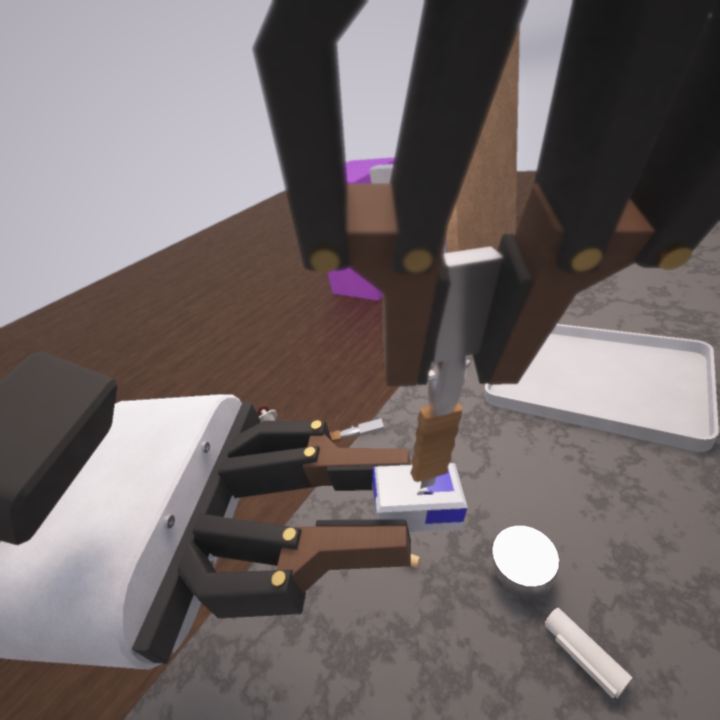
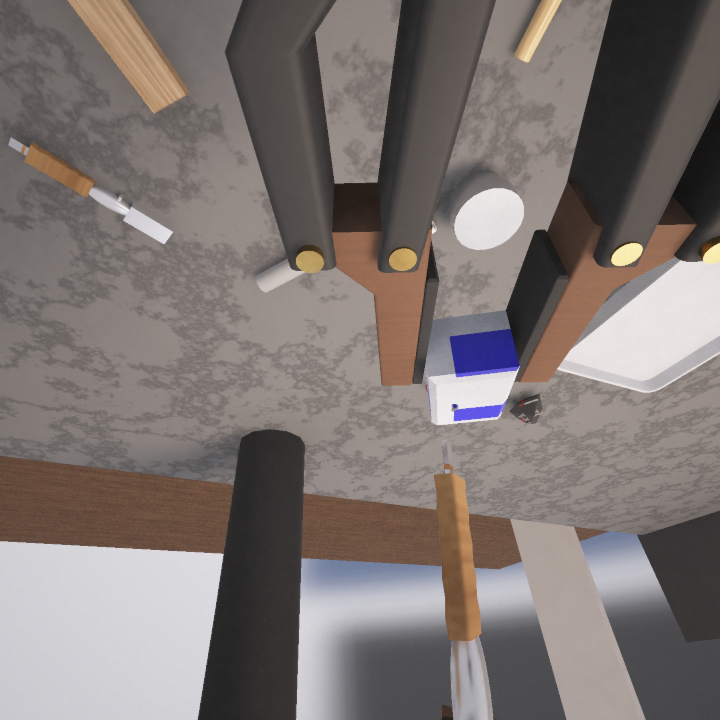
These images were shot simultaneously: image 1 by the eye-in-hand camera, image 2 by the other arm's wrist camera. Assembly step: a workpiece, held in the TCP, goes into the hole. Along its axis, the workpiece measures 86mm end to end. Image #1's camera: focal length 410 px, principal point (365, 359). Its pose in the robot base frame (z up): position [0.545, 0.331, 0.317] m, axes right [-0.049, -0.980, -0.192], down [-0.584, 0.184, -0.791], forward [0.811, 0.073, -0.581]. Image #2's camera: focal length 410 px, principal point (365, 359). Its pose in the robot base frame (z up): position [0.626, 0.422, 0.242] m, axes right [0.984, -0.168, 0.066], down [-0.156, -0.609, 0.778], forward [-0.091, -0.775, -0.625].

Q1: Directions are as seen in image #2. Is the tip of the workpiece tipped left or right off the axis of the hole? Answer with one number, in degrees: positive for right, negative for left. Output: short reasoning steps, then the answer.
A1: Tip at (446, 442)
50 mm back along its center line: (472, 702)
If it were straight, that would be at (484, 702)
The difference has a component of 12.0 px left
At about 5.41 px/mm, that's 12.0 / 5.41 = 2.2 mm
Its rear end leans asin(2.2 / 50) = 3° that way, so its tip points right
Answer: 3
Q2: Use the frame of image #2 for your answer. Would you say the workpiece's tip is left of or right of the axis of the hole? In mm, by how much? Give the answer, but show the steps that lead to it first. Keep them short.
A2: Tip at (446, 442), hole at (454, 408)
Gap along the axis ≈ 9.0 mm
Pushed straight in, it lands at (441, 408)
Its miss has a component of 13.1 px left
Scale that way ≈ 3.99 px/mm
Offset = 13.1 / 3.99 = 3.3 mm
Answer: left, 3.3 mm
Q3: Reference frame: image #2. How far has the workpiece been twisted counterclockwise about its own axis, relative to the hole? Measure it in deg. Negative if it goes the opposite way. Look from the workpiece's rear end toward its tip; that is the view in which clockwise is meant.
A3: 15
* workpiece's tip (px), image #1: (426, 486)
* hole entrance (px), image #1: (425, 492)
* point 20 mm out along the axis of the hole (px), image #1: (430, 457)
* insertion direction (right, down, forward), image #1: [-0.01, 0.78, 0.62]
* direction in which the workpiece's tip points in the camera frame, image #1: [-0.01, 0.76, 0.66]
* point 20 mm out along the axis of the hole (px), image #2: (467, 489)
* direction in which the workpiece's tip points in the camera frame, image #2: [-0.01, -0.89, 0.45]
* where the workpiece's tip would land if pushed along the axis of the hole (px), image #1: (423, 501)
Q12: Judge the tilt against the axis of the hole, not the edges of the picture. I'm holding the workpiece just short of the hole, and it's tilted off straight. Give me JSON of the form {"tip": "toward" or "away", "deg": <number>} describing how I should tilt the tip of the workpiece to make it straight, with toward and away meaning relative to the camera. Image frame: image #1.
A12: {"tip": "toward", "deg": 2}
